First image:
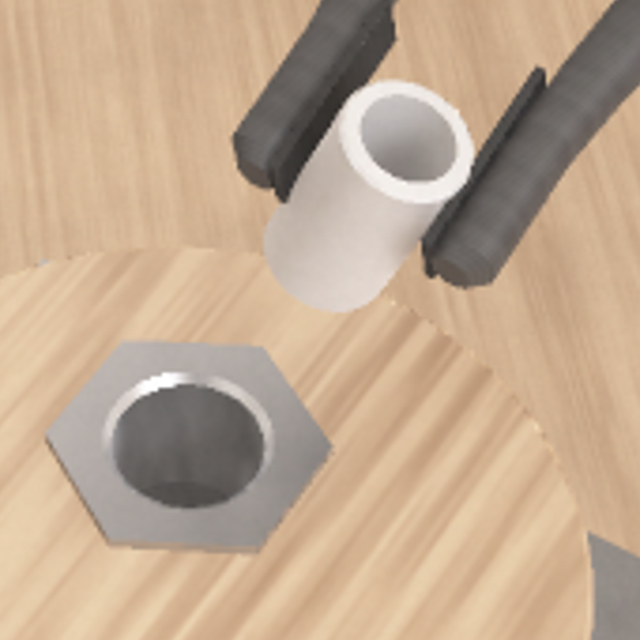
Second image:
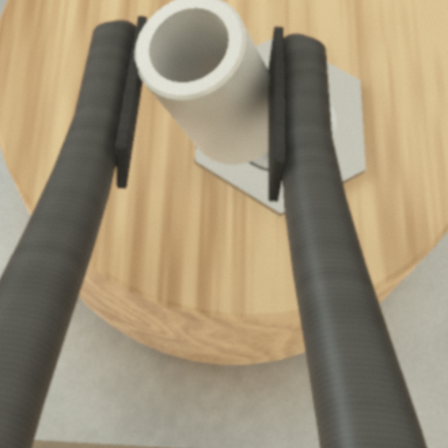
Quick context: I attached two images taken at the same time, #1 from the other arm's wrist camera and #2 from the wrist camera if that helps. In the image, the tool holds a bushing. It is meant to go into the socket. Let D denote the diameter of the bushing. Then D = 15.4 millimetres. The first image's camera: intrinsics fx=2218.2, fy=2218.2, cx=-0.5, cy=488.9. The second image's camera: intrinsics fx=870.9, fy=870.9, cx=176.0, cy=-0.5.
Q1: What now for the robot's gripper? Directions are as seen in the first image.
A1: Swing the bushing's back end 17° left and 9° away from the camera, pivoting on its leading end. Shift the bushing 15 mm left and 7 mm toward the camera. Then slide it straight in.
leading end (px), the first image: [325, 253]
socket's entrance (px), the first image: [188, 439]
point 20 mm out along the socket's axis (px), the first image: [193, 339]
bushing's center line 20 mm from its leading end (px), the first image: [391, 162]
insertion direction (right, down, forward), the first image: [0.04, 0.58, 0.82]
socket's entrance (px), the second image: [279, 119]
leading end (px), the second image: [237, 117]
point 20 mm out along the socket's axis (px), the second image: [292, 73]
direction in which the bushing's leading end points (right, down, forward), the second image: [0.32, 0.50, 0.81]
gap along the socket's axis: 30 mm
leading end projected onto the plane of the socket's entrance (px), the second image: [226, 180]
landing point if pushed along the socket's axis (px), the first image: [306, 407]

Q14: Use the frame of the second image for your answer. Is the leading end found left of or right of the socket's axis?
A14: left

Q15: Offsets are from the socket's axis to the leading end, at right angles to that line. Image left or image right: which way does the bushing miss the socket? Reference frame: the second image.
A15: Image left
